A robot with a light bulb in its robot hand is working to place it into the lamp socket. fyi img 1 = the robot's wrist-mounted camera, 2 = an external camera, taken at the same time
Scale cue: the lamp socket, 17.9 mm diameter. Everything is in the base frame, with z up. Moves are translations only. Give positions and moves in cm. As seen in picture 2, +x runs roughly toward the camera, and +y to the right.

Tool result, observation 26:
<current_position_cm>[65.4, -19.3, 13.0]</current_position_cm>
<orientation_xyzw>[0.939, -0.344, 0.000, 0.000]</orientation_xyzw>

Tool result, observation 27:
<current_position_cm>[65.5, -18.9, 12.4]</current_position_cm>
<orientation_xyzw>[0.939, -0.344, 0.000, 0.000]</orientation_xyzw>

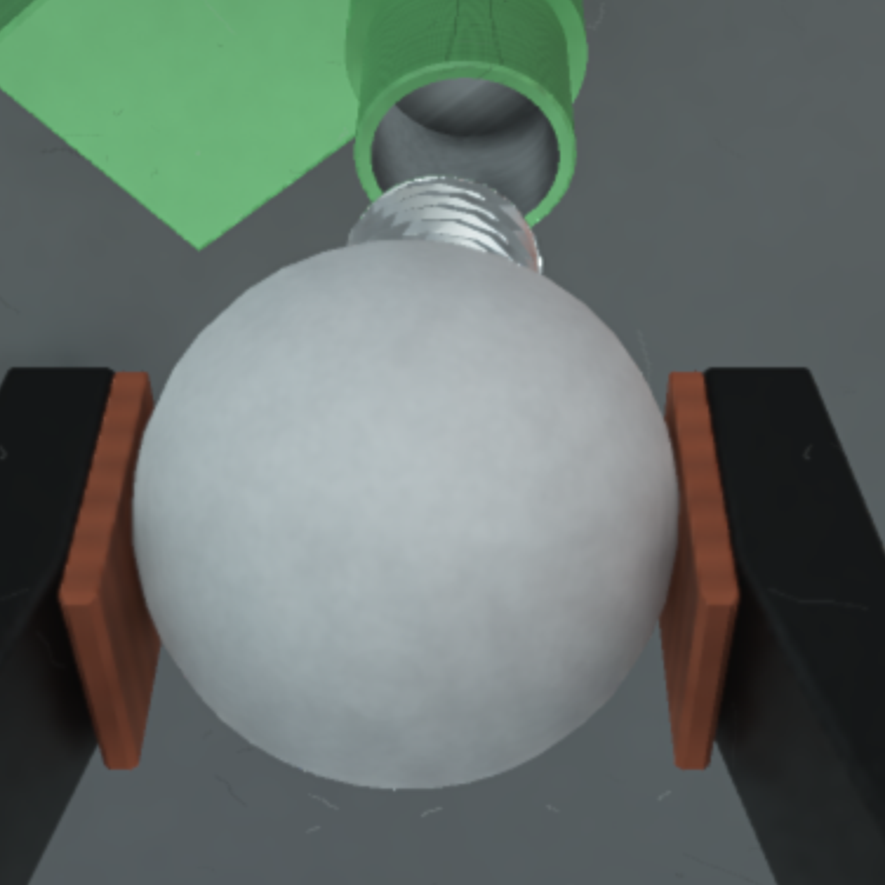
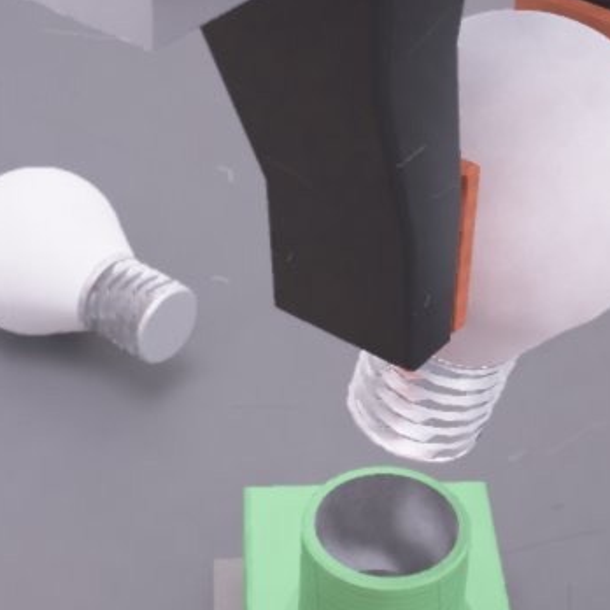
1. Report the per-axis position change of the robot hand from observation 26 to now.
[0.1, 0.4, -0.6]

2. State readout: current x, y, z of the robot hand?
[65.5, -18.9, 12.4]

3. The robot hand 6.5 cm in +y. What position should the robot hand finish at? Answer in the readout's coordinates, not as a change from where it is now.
[65.5, -12.4, 12.4]

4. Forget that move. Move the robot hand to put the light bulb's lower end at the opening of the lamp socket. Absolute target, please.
[65.5, -19.1, 10.7]
